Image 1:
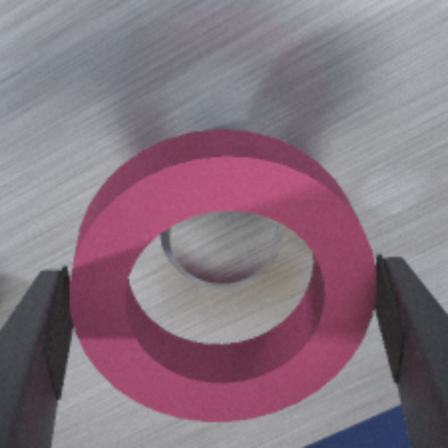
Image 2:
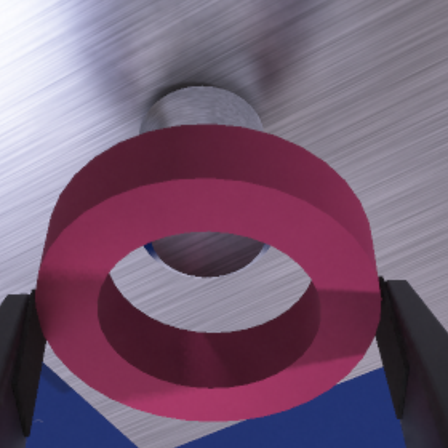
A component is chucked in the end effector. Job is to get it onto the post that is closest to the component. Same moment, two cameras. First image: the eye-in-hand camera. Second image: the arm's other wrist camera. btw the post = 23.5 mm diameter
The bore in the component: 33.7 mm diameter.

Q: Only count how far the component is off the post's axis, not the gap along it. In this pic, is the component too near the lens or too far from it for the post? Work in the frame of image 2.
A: Too near
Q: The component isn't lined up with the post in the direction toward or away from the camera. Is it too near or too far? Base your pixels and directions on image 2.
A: Too near
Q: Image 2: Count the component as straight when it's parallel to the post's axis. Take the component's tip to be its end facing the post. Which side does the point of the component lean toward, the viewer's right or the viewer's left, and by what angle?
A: The viewer's right, 4°
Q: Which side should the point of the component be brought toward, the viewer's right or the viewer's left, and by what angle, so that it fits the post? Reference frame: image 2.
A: The viewer's left, 4°
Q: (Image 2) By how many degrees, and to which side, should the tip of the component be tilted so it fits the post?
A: 4° to the left
